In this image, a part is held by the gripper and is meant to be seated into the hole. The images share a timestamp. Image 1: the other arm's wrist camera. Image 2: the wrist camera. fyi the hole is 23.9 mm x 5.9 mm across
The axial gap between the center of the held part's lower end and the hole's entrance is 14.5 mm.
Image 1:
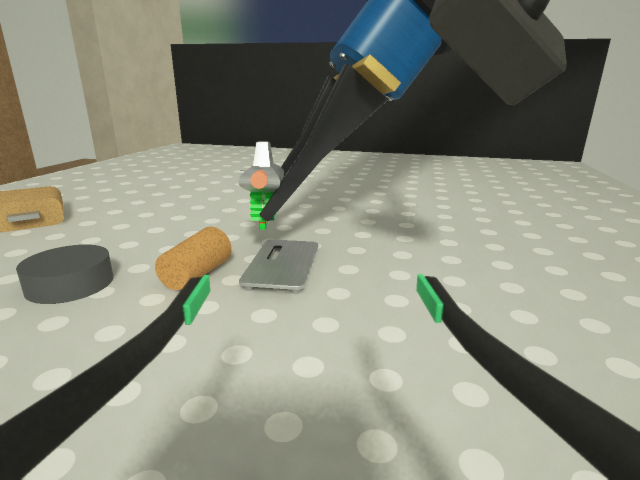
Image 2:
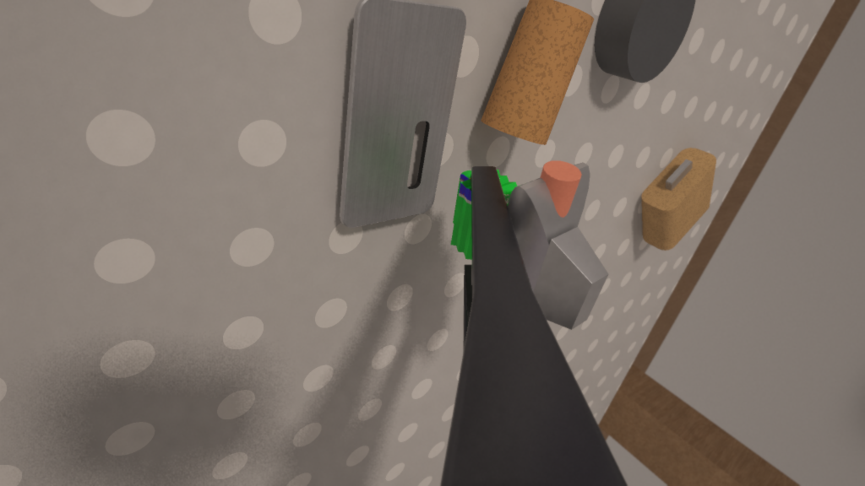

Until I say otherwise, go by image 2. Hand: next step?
Swing the part's tail end 6 degrees up in the image and 3 degrees toward the camera, pivoting on its tip. Turn it 10 degrees clockwise, as seen from its tail end. Move the part 4.2 mm up in the image and 13.2 mm toward the camera. Then push it straight in.

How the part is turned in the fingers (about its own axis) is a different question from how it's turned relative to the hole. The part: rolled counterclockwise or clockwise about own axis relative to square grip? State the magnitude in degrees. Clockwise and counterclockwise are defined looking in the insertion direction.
Clockwise, 7 degrees
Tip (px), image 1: (264, 225)
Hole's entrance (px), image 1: (274, 252)
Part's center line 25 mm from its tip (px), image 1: (263, 189)
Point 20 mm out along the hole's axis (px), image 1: (273, 223)
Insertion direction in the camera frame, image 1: [-0.01, 0.93, 0.36]
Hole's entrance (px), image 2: (418, 156)
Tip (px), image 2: (461, 198)
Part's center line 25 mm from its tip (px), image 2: (512, 239)
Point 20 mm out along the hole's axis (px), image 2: (457, 179)
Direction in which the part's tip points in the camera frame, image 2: [-0.59, -0.57, 0.57]
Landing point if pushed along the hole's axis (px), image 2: (434, 181)
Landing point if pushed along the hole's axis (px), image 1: (265, 245)
